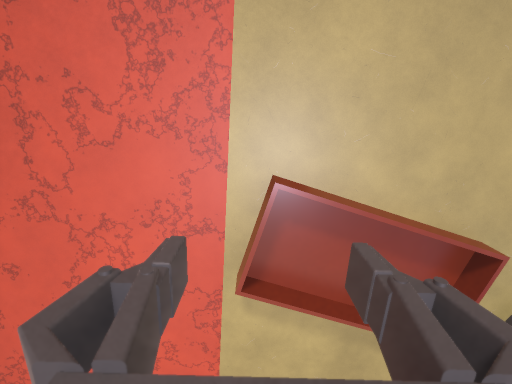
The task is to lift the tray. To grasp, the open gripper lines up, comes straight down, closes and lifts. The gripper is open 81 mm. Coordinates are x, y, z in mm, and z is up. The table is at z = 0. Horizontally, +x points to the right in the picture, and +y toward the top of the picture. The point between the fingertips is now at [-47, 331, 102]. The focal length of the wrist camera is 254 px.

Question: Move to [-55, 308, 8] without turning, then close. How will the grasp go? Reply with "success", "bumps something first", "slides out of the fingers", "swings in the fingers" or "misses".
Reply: success
